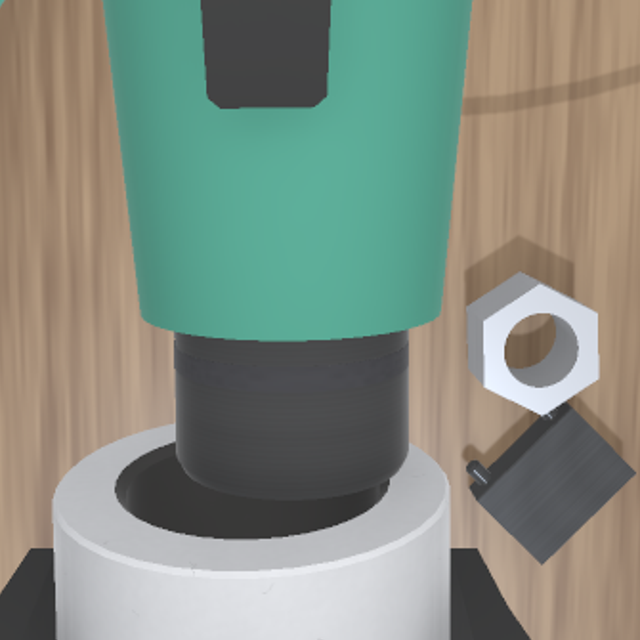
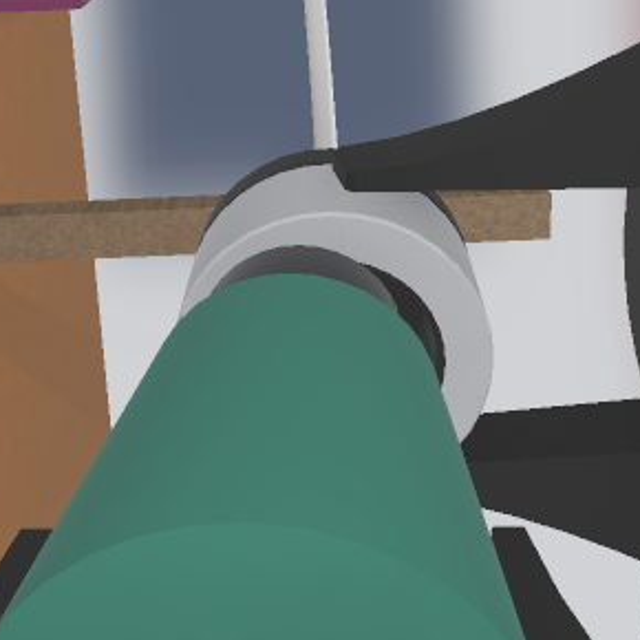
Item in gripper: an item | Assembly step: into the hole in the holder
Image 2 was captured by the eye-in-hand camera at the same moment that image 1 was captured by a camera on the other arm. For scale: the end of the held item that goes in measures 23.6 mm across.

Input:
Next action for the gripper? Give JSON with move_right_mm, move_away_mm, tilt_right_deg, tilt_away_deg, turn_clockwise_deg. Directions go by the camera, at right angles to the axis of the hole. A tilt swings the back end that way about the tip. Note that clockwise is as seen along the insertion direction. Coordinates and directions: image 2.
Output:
{"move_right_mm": 3.7, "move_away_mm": 3.9, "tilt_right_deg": 2, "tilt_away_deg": 0, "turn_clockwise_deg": 0}
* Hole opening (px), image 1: [253, 476]
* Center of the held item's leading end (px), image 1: [292, 457]
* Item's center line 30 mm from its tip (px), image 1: [289, 163]
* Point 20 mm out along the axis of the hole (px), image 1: [250, 274]
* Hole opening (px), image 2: [332, 363]
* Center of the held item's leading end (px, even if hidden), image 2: [301, 334]
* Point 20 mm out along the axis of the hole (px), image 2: [333, 467]
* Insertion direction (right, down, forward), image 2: [0.02, -0.26, 0.96]
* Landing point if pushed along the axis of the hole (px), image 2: [301, 332]
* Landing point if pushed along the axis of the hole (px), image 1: [292, 461]
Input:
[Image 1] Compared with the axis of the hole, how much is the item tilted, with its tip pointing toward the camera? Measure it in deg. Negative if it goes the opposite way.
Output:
+2
